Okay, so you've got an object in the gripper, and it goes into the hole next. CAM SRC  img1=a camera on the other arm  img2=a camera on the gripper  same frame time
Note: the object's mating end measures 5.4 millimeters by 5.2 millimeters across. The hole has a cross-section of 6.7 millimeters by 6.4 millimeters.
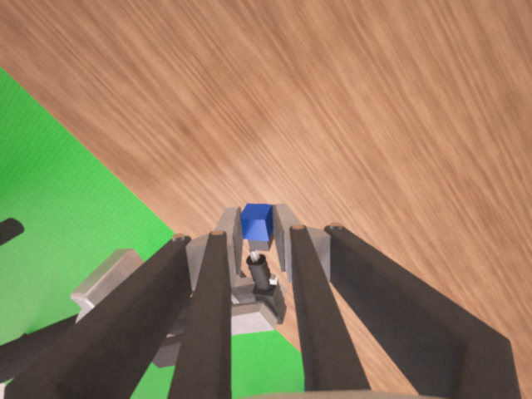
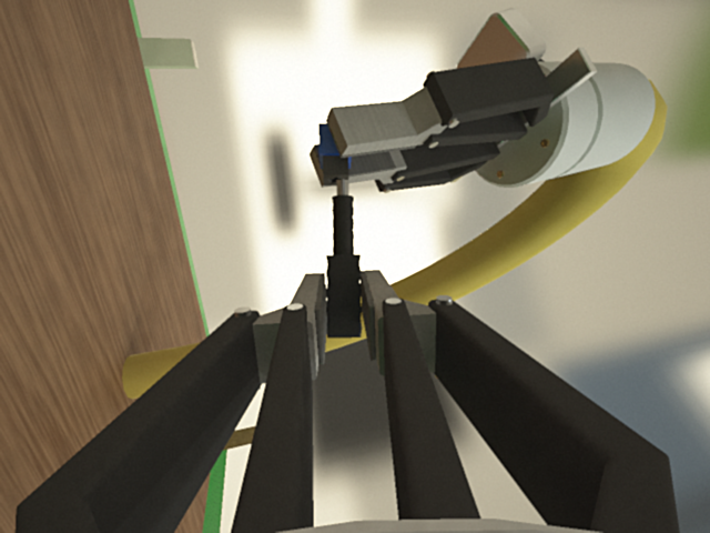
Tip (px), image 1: [252, 249]
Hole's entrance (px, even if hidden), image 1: [262, 243]
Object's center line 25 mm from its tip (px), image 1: [262, 277]
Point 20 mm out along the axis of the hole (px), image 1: [267, 267]
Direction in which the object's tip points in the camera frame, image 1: [-0.23, -0.82, -0.53]
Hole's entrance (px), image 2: [336, 180]
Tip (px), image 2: [342, 180]
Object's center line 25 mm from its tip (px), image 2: [343, 236]
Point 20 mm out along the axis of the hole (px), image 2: [337, 222]
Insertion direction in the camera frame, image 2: [-0.04, -0.98, 0.17]
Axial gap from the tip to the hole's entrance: 2.7 mm
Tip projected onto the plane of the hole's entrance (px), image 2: [342, 174]
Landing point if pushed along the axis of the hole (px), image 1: [251, 246]
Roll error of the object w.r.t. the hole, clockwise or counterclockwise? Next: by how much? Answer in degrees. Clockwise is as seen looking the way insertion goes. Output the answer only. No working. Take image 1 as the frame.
Counterclockwise, 2°
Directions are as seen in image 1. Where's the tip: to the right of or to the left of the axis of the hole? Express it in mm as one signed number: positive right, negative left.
-6.6
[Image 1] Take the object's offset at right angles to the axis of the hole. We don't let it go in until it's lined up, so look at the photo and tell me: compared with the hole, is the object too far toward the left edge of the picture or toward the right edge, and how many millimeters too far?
Toward the left edge, 6.6 mm
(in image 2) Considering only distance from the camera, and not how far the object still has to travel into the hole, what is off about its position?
It is too close to the camera
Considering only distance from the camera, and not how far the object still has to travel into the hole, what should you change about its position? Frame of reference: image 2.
Move it farther from the camera
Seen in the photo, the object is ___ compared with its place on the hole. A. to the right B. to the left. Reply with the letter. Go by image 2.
A
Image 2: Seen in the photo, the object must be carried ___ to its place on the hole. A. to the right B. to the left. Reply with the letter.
B
